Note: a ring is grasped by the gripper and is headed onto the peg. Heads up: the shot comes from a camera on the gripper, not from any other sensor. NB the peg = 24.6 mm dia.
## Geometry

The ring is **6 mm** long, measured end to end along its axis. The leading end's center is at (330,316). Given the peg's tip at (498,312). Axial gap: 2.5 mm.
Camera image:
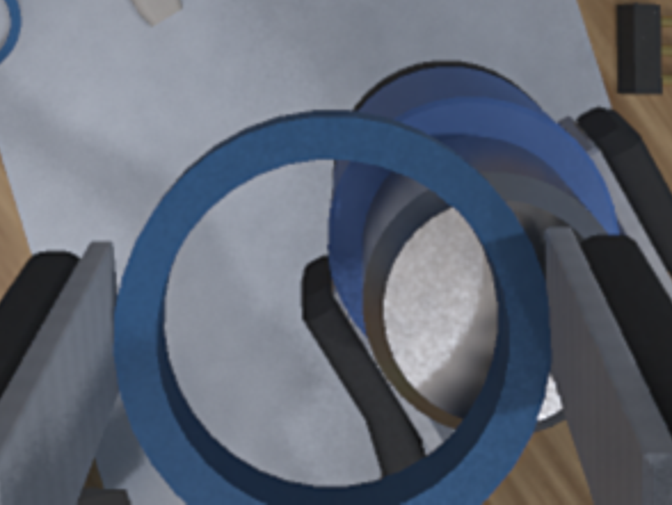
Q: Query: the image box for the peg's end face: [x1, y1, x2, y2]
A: [384, 199, 613, 425]
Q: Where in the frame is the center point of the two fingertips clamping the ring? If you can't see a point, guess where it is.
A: (330,302)
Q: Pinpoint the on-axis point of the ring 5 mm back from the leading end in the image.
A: (332,335)
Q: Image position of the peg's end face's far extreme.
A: (514,425)
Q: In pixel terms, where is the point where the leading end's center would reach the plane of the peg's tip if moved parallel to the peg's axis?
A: (331,307)
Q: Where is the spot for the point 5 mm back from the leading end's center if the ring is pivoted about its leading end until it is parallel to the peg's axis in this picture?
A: (329,337)
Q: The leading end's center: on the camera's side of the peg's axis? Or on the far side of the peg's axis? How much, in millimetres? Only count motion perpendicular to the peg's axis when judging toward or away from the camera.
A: Camera's side, 2.3 mm
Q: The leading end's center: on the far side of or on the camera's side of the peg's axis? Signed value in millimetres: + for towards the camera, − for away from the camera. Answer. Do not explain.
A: 2.3
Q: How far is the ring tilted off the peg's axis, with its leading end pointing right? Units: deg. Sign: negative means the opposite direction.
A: -4
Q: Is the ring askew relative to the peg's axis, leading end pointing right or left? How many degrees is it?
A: Left, 4°
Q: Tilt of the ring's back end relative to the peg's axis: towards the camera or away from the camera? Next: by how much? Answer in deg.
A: Towards, 2°
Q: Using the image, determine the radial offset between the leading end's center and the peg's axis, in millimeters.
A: 15.1 mm
